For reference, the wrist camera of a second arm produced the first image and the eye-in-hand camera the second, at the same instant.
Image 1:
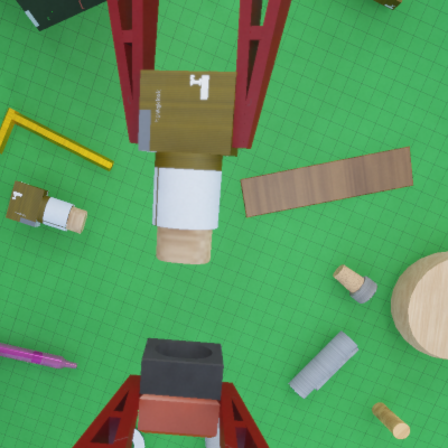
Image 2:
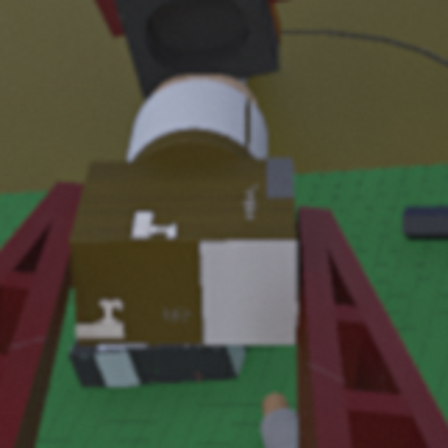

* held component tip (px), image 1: (183, 260)
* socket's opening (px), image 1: (183, 350)
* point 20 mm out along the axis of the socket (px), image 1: (188, 288)
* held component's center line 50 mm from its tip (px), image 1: (192, 81)
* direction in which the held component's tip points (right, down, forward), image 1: [-0.05, 0.96, 0.28]
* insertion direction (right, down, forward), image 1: [-0.07, 0.96, 0.29]
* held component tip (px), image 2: (203, 110)
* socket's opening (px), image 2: (196, 33)
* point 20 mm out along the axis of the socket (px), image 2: (188, 78)
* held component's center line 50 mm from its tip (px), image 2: (185, 286)
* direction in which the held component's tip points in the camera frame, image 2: [0.03, -0.36, 0.93]
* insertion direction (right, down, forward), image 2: [0.05, -0.36, 0.93]
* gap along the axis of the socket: 27.9 mm
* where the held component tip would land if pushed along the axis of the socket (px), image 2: (213, 44)
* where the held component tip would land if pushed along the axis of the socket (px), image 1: (176, 347)
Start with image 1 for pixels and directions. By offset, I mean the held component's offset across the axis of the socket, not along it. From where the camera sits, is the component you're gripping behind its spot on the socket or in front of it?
Behind
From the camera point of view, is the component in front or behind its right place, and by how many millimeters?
Behind, 2.5 mm
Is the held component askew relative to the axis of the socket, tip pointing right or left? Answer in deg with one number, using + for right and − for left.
1.1
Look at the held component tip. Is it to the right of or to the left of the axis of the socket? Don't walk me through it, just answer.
left
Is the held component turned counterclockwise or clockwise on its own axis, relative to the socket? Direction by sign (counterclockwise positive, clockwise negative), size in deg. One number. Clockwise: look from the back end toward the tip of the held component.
-12.1
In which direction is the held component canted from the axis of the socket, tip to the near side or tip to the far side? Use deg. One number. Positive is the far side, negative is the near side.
-0.6
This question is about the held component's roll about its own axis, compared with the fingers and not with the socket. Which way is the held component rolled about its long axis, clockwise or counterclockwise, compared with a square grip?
counterclockwise
